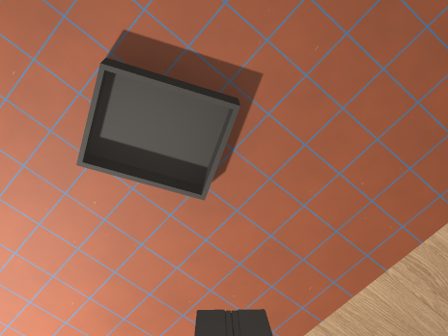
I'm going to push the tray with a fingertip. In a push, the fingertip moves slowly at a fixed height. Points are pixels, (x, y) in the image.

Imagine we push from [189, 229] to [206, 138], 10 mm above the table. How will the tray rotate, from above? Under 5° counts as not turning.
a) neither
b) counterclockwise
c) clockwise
b
